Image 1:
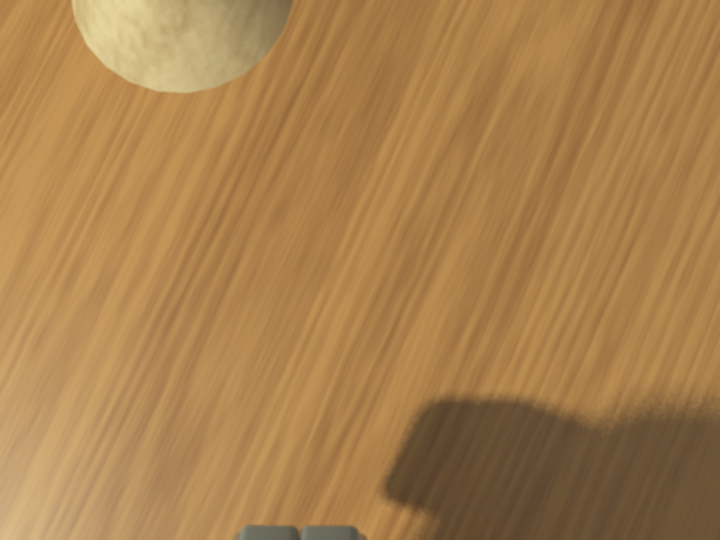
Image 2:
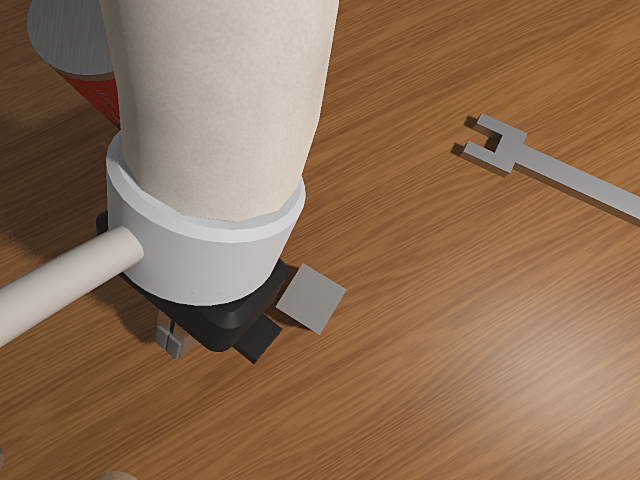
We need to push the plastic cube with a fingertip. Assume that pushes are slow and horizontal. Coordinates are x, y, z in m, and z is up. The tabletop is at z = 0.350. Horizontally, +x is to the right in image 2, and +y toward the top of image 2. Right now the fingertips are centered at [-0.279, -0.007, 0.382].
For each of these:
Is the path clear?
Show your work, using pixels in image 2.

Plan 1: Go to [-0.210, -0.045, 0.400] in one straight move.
Path of the gripper's tip: [176, 340] to [279, 411]
Height above the table: 0.032 m to 0.050 m
Nothing is in the way.
Answer: Yes.
